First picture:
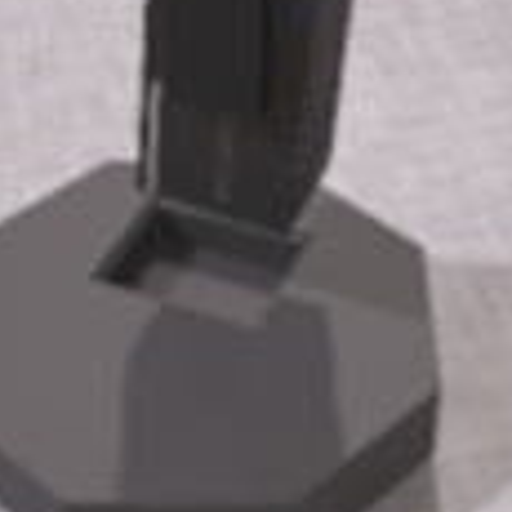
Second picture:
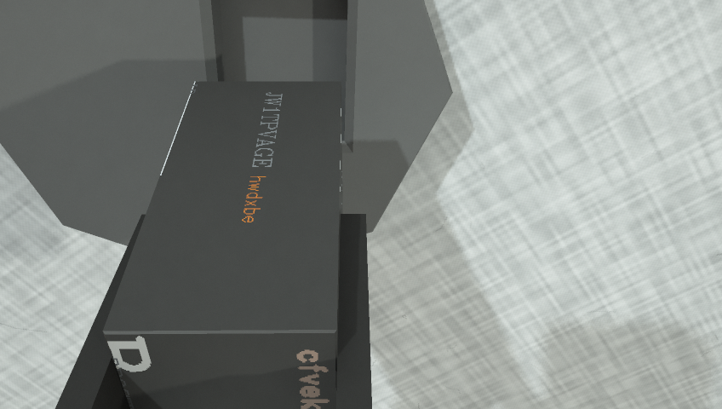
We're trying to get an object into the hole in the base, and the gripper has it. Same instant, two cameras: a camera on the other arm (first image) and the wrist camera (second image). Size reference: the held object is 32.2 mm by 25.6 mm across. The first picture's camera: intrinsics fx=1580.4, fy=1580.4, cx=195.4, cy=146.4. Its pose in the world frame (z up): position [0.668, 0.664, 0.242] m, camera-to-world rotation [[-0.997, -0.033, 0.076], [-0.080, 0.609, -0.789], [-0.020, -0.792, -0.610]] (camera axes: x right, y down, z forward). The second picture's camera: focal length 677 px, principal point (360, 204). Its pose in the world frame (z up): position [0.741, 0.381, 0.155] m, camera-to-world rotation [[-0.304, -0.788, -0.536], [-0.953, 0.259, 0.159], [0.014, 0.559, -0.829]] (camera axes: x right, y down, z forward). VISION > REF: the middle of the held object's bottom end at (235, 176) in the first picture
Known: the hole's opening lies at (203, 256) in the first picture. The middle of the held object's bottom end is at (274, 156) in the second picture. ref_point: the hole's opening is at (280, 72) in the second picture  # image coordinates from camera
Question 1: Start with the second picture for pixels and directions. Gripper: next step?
Swing the object's back end 4 degrees toward the viewer, pivoting on its tip. Move the object 2.1 mm to the left and 6.8 mm toward the viewer. Then guide it straight in.
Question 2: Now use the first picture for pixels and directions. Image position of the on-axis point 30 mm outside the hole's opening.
(201, 144)
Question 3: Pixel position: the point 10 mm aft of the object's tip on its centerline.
(238, 137)
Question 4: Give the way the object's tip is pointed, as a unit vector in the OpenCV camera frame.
[-0.05, 0.77, 0.63]
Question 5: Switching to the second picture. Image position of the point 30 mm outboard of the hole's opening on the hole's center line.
(266, 140)
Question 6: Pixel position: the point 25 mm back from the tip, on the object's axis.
(261, 244)
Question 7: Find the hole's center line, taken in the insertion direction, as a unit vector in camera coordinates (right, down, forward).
[-0.01, -0.56, 0.83]
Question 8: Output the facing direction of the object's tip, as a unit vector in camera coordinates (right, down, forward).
[-0.01, -0.62, 0.78]
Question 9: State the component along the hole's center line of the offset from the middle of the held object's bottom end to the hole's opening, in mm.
23.5 mm
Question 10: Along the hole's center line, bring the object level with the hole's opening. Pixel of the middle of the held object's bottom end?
(284, 103)
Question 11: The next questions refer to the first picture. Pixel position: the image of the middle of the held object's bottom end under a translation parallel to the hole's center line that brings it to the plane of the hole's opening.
(235, 263)
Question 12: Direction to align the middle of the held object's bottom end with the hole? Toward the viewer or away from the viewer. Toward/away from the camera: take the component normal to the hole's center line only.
Away
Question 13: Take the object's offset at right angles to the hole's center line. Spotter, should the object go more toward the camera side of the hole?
No
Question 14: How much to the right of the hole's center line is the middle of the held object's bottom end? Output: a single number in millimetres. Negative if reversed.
6.7
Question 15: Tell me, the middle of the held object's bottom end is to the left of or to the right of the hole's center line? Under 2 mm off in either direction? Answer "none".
Right
